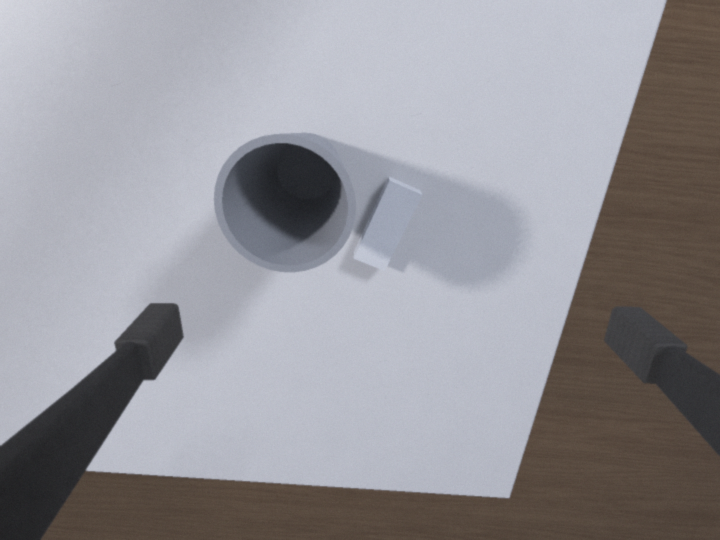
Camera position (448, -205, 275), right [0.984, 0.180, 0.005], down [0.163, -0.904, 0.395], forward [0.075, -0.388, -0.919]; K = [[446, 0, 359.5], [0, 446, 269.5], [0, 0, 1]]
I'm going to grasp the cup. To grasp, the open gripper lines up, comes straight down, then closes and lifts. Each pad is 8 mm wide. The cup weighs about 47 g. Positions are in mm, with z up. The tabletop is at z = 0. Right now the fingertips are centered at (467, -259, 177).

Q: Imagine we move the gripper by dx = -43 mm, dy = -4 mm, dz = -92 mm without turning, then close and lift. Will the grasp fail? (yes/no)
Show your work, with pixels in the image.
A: Open fingertips: (158, 208) and (403, 211)
Their height above the table: 84 mm
Way in: clear.
The fingers overlap it by 4 mm from their tips.
Width at the pads: 59 mm
Once gripped, the pads press on it head-on.
Weight: about 47 g
Center of mass: (298, 184), 3 mm horizontally from the middle of where it's gripped
The pads can hold that.
Answer: no

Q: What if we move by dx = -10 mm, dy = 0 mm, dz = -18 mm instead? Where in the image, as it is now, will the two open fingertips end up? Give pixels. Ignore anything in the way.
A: (170, 283) and (541, 286)

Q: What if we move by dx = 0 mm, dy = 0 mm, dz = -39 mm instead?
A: (224, 261) and (546, 264)
